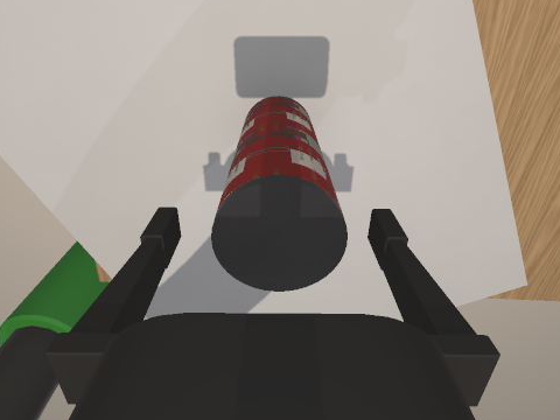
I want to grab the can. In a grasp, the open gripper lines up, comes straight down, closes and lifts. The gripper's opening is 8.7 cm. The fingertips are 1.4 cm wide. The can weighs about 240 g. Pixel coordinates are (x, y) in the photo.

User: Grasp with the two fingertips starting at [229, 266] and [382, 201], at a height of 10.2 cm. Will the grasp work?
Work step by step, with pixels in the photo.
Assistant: Way in: clear.
The fingers overlap it by 3.2 cm from their tips.
They meet a corner or a slope.
That's too steep for friction to hold.
Answer: No.
